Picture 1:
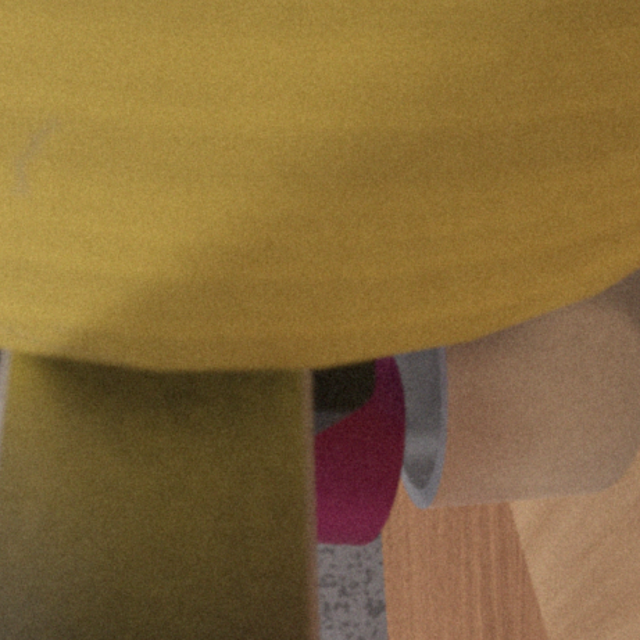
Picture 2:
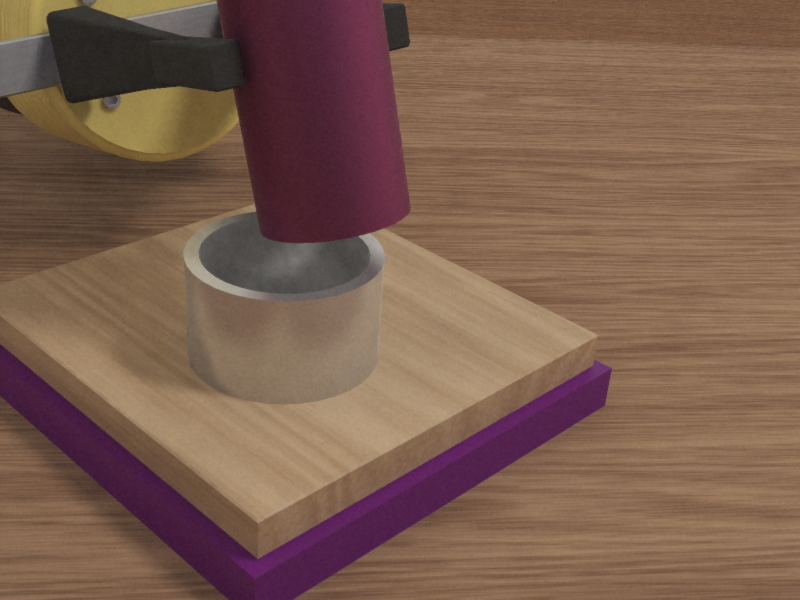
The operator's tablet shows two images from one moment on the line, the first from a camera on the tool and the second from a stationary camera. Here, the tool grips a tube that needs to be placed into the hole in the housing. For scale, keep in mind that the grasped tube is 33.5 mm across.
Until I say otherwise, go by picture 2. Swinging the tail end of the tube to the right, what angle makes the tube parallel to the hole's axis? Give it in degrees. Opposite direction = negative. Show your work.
Leading end at (335, 218)
30 mm back along its center line: (313, 82)
If it were straight, that would be at (340, 86)
The difference has a component of 27.2 px to the left
At about 4.81 px/mm, that's 27.2 / 4.81 = 5.7 mm
Its tail end leans asin(5.7 / 30) = 11° that way, so its leading end points to the right
Final answer: +11
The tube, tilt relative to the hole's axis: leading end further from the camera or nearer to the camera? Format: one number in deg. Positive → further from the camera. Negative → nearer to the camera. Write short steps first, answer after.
If it were straight, the tube would be seen about 65° from end-on
It's seen about 74° from end-on
Its tail end leans 74 - 65 = 9° further from the camera, so its leading end points nearer to the camera
Final answer: -9
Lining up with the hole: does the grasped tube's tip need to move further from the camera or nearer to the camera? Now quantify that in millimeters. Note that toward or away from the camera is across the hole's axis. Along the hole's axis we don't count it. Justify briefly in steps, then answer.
Picture 2: leading end at (335, 218), hole at (285, 252)
Picture 1: leading end at (365, 447), hole at (409, 376)
Let g be the gap along the axis, d the offset away from picture 2's camera, and s the offset to the right in picture 2
s ≈ 10.8 mm
In picture 2 it looks 7.7 mm out along the axis: 0.89 g + 0.45 d - 0.01 s = 7.7
In picture 1 it looks 7.7 mm out along the axis: 0.98 g - 0.21 d + 0.02 s = 7.7
Solving: g = 8.0 mm, d = 1.6 mm
Final answer: 1.6 mm nearer
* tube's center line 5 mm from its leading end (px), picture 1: (336, 445)
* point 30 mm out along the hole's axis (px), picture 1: (229, 398)
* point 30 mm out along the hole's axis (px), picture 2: (287, 123)
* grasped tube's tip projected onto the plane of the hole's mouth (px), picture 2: (334, 250)
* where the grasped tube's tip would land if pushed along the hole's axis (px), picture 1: (414, 442)
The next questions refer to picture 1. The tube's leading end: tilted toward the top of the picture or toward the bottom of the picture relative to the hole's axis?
down
